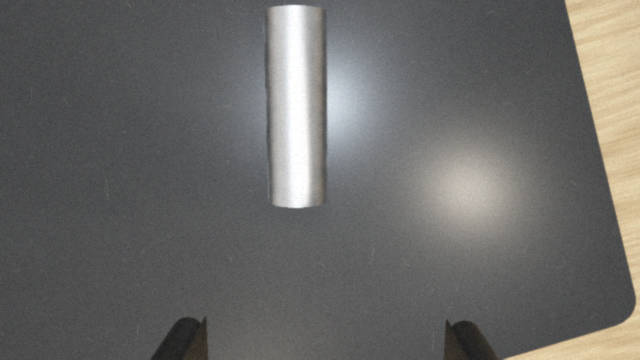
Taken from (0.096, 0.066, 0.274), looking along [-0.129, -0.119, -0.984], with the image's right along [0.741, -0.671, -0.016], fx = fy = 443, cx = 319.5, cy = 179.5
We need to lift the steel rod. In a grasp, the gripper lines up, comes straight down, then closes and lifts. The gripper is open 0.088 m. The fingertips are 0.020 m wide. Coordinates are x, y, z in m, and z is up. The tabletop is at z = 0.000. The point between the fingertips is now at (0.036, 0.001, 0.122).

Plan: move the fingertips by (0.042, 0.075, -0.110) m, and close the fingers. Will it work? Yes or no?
Yes
